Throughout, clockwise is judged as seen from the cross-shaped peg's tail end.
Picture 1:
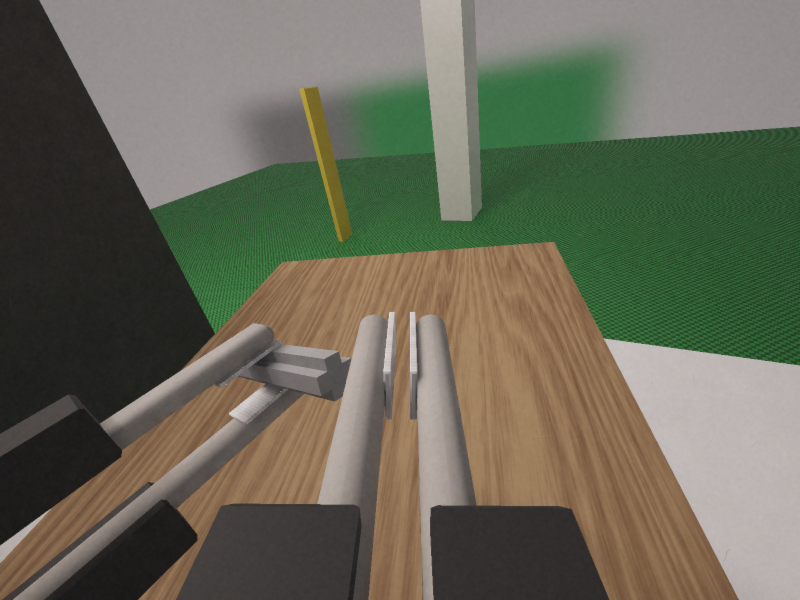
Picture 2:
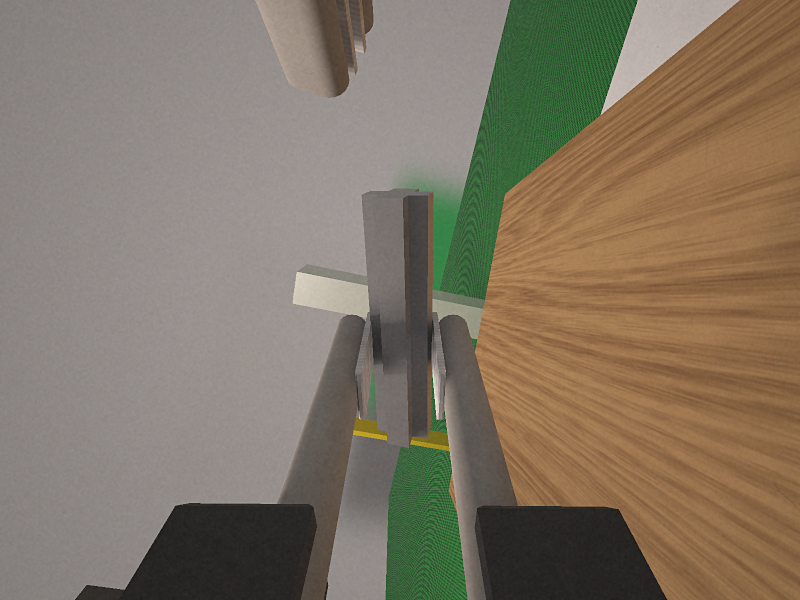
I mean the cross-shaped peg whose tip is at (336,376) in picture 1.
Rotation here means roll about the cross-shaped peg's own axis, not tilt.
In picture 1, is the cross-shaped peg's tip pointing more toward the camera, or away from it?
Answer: Toward
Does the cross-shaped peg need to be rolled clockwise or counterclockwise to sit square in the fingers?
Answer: Clockwise
